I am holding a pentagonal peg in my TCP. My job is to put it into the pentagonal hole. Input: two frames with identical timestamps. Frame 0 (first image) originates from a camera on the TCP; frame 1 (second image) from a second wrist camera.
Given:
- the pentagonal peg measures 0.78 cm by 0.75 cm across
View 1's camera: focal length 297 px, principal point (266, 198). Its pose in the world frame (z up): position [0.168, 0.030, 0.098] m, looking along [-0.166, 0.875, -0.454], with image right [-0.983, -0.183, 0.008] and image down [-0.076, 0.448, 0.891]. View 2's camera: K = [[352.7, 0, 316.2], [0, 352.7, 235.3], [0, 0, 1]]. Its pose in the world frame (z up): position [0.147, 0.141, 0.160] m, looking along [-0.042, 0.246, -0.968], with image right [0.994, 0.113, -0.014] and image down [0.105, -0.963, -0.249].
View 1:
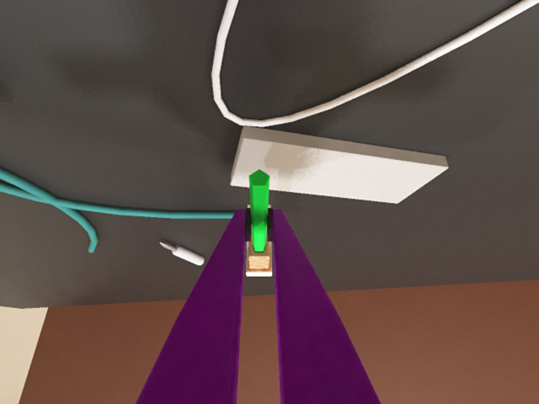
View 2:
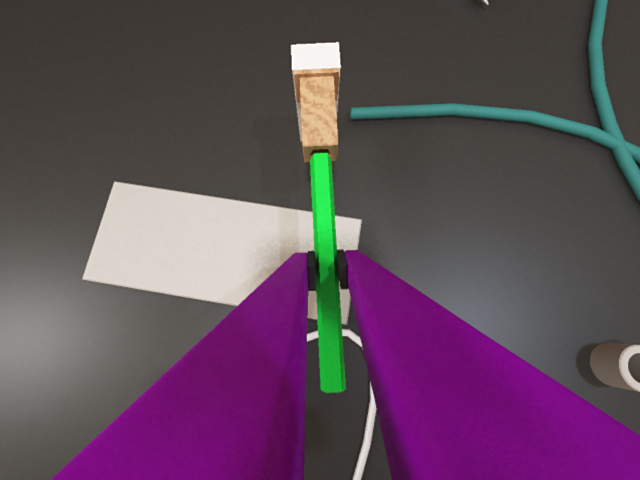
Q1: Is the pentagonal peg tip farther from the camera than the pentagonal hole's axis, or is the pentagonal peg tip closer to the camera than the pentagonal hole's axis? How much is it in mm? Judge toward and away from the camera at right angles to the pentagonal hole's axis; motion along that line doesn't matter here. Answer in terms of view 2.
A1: 0.0 mm
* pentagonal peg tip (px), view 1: (259, 245)
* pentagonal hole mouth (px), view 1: (259, 246)
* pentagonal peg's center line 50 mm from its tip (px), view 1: (259, 211)
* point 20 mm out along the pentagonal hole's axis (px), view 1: (259, 235)
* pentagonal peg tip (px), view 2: (320, 157)
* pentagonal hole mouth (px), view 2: (320, 154)
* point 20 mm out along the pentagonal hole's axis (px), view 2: (323, 205)
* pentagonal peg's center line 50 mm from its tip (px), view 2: (328, 295)
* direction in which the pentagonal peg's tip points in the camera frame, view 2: [-0.05, -0.97, 0.25]
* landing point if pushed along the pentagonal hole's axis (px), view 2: (320, 154)
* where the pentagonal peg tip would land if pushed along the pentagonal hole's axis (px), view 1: (259, 246)
